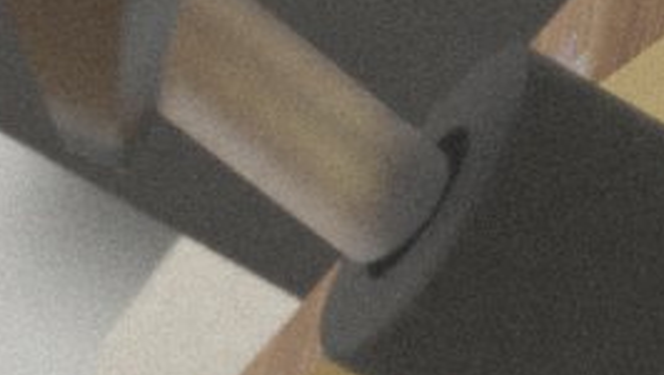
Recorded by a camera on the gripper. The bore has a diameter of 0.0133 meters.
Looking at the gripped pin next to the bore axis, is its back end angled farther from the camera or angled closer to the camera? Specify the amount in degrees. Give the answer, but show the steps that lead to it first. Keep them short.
If it were straight, the gripped pin would be seen about 76° from end-on
It's seen about 63° from end-on
Its back end leans 76 - 63 = 13° closer to the camera, so its tip points farther from the camera
Answer: Closer, 13°
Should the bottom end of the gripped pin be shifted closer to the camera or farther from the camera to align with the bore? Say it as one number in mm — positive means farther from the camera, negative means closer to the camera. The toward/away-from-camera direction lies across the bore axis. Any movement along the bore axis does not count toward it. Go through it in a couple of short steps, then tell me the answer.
Tip at [395, 205], bore at [417, 202]
Gap along the axis ≈ 1.5 mm
Pushed straight in, it lands at [413, 215]
Its miss has a component of 3.8 px closer to the camera
Scale that way ≈ 3.32 px/mm
Offset = 3.8 / 3.32 = 1.1 mm
Answer: 1.1
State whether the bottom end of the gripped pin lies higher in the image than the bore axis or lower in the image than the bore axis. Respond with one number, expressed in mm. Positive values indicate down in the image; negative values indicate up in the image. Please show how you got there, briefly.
Tip at [395, 205], bore at [417, 202]
Gap along the axis ≈ 1.5 mm
Pushed straight in, it lands at [413, 215]
Its miss has a component of 13.2 px down in the image
Scale that way ≈ 13.69 px/mm
Offset = 13.2 / 13.69 = 1.0 mm
Answer: 1.0
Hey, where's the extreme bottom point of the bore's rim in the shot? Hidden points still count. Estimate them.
[369, 277]
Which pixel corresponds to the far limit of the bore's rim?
[398, 192]
